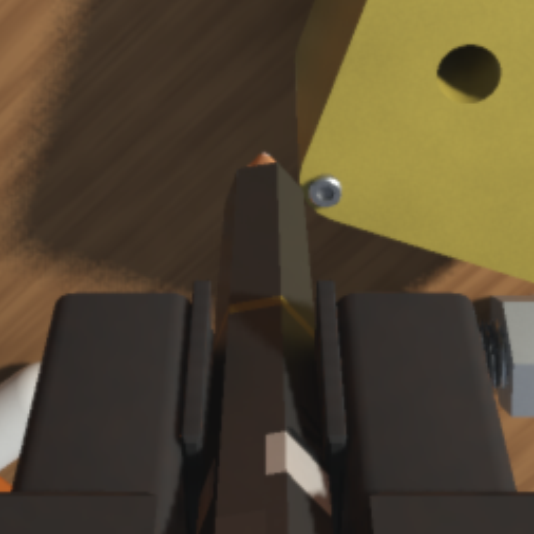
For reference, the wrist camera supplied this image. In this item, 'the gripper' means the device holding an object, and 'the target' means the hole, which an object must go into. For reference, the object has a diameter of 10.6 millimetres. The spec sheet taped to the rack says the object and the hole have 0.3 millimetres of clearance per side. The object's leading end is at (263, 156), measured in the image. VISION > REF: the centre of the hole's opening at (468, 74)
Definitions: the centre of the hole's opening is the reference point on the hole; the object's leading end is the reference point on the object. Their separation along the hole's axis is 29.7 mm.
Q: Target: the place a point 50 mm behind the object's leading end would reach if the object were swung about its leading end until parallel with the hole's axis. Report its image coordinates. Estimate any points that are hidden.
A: (256, 402)
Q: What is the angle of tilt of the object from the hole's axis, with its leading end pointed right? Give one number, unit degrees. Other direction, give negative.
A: -1.9
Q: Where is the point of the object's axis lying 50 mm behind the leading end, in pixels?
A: (263, 363)
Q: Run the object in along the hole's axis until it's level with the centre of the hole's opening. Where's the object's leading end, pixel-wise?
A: (266, 73)
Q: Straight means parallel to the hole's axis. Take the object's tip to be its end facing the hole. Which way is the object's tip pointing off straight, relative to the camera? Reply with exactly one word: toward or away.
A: away
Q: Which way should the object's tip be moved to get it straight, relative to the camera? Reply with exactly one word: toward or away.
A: toward
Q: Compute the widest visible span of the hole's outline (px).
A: 65 px
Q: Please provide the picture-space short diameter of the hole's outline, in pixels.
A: 59 px
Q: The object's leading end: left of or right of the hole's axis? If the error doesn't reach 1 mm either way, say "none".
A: Left
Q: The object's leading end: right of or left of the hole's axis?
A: Left
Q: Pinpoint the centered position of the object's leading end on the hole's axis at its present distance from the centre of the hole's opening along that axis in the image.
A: (506, 157)
